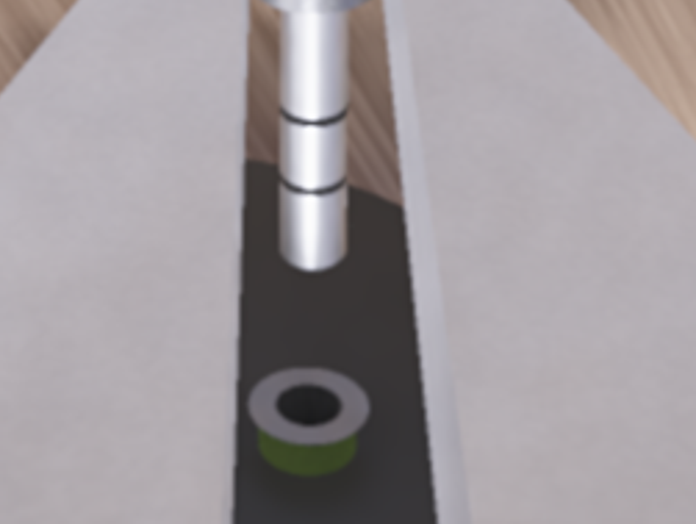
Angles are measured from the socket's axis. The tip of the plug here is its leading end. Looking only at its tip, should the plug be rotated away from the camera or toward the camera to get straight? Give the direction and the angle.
Toward the camera, 3.2°

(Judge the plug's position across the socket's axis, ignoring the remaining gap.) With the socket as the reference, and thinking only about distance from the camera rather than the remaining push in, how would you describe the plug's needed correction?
Further from the camera

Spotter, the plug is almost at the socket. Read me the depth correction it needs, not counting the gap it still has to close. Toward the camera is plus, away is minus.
-4.5 mm
